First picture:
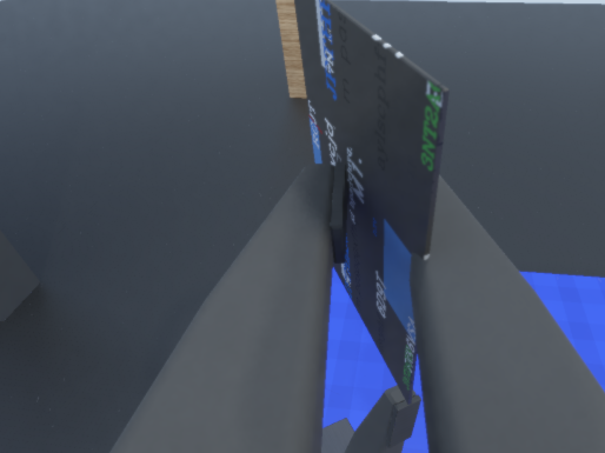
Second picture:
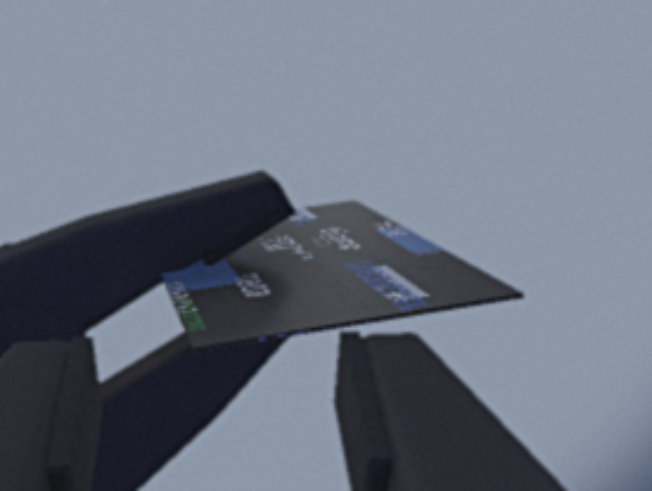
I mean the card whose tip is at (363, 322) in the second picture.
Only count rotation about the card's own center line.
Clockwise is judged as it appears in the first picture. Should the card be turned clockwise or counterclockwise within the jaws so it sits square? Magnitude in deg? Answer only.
25° clockwise
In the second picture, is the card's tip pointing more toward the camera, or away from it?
toward
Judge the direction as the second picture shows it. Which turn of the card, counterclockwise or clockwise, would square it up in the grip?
counterclockwise
